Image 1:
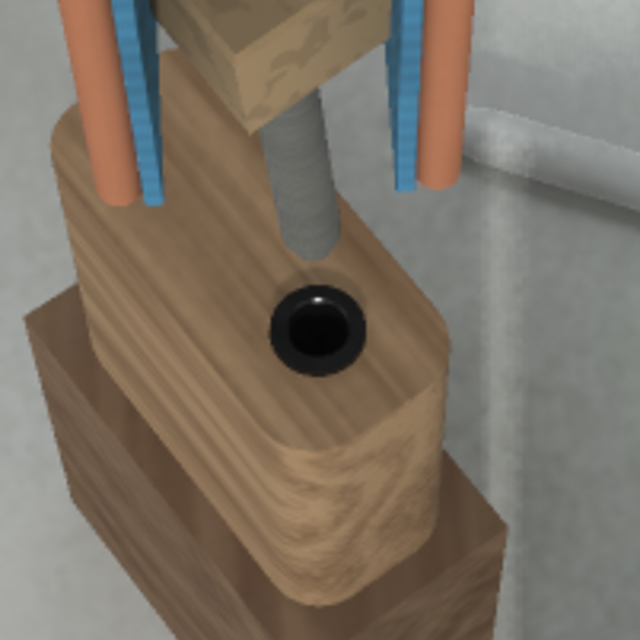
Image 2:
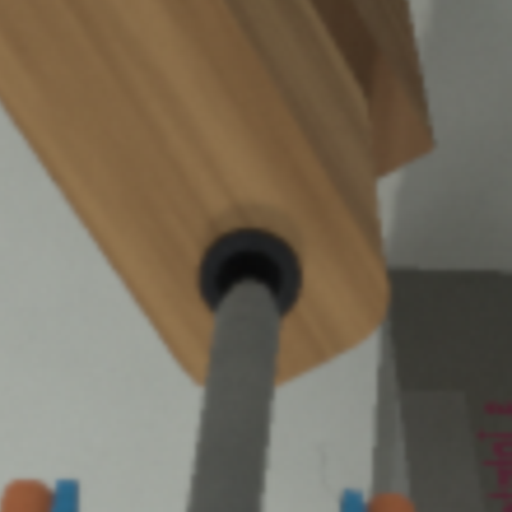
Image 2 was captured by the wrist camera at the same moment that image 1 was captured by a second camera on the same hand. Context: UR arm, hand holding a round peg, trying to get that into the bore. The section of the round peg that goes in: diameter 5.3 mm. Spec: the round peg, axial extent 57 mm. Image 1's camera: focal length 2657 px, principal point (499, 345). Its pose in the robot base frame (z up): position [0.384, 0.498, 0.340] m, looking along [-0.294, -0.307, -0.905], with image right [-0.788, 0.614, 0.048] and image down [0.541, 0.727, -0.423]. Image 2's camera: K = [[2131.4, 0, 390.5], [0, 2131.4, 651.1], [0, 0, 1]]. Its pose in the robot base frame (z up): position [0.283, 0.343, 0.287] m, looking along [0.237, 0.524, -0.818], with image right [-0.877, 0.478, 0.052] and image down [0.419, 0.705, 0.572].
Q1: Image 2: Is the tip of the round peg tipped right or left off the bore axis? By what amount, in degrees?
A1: right, 3.5 degrees
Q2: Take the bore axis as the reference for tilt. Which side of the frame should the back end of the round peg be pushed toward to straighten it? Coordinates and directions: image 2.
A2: Right
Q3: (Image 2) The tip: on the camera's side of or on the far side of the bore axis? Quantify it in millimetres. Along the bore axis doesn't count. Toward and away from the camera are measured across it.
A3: camera's side, 3.3 mm
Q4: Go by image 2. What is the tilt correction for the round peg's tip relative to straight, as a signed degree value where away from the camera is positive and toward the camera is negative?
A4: +5.2°
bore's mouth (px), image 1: (318, 327)
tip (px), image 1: (313, 242)
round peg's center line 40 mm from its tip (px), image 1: (276, 47)
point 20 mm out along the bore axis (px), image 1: (314, 228)
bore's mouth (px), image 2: (250, 281)
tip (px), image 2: (250, 301)
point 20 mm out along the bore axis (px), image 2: (249, 391)
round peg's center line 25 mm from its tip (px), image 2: (228, 480)
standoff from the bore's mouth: 10.9 mm
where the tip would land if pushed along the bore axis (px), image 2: (250, 245)
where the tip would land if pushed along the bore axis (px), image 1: (315, 295)
